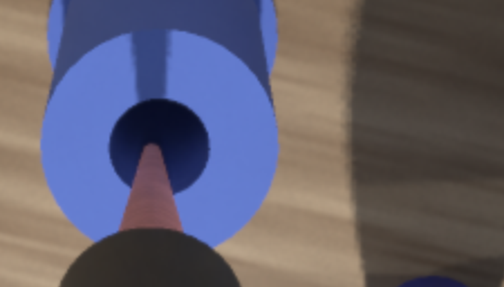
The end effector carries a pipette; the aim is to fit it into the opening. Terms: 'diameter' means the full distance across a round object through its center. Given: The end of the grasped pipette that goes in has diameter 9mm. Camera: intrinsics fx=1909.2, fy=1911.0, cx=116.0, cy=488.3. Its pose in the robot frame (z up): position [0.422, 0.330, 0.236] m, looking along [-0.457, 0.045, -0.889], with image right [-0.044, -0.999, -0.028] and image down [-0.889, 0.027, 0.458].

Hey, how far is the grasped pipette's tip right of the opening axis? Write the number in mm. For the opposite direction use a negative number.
-1
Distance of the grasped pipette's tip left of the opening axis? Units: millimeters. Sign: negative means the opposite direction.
+1
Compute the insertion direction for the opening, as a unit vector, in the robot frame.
[0.00, 0.00, -1.00]
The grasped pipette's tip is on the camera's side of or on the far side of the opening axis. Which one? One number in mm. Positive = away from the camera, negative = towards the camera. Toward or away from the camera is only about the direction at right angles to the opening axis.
0
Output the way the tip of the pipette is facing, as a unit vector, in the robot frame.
[0.00, 0.01, -1.00]
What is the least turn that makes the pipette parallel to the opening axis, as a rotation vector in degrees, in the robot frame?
[0, 0, 0]
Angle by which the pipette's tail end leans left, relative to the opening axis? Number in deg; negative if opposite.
0
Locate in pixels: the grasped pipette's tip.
(151,152)
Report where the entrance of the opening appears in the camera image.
(159,148)
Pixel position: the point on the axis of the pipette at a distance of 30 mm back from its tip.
(150,255)
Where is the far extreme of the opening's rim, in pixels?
(157,196)
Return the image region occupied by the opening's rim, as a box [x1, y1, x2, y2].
[108, 98, 209, 196]
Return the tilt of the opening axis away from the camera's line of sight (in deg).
17 degrees
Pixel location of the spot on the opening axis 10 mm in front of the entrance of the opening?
(158,178)
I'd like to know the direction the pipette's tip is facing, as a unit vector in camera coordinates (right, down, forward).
[0.02, -0.46, 0.89]
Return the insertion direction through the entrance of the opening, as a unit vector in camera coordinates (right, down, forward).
[0.03, -0.46, 0.89]
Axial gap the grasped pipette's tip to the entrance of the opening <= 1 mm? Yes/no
yes
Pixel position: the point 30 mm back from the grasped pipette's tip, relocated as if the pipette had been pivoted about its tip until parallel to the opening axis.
(147,255)
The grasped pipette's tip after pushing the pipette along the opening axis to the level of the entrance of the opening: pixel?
(151,152)
